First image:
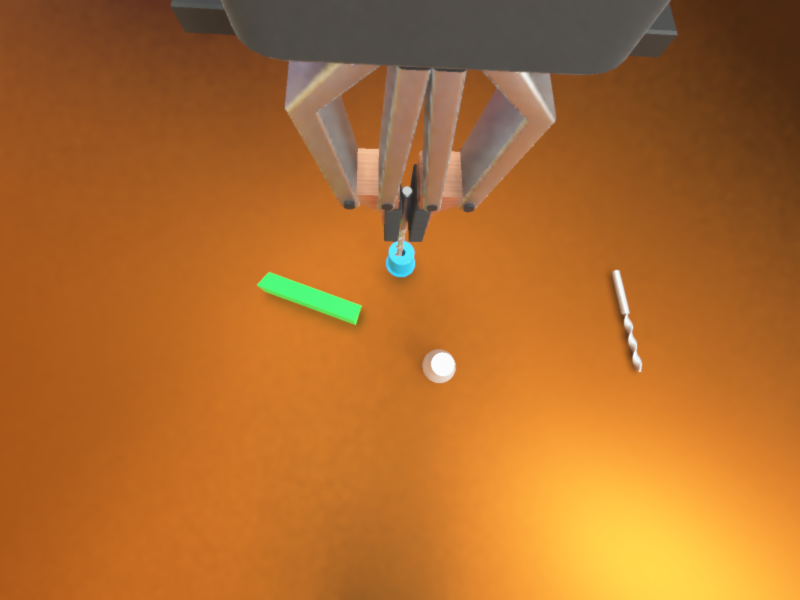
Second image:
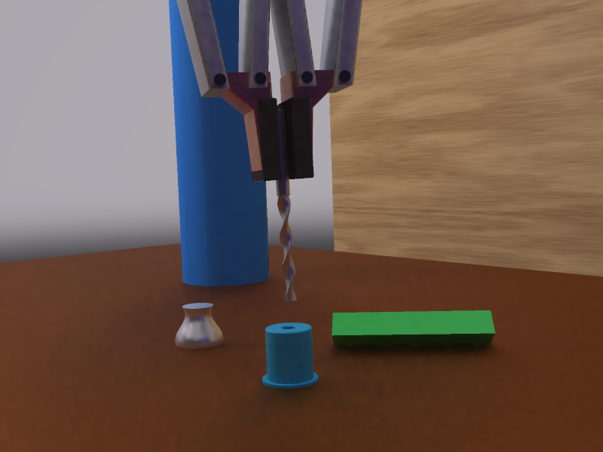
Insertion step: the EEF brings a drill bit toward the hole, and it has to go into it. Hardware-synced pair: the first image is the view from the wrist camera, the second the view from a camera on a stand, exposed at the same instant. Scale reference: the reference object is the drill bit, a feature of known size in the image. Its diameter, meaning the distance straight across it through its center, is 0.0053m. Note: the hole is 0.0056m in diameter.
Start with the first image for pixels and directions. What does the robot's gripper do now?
Move the drill bit 2 mm right and 6 mm away from the camera. Then push it straight in.
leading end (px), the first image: (398, 254)
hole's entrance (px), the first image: (401, 252)
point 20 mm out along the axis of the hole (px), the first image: (402, 239)
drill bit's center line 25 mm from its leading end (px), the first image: (400, 238)
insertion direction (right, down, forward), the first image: [-0.03, 0.27, 0.96]
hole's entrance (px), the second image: (288, 327)
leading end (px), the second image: (290, 300)
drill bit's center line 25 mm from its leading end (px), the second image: (286, 238)
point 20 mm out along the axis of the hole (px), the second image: (286, 276)
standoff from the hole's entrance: 9 mm
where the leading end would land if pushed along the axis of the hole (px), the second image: (291, 323)
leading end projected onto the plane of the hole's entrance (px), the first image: (397, 260)
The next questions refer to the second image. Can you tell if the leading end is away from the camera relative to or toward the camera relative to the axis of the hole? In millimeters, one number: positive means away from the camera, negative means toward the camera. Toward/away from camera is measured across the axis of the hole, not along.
6
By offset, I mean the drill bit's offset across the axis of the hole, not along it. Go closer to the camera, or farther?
Closer.
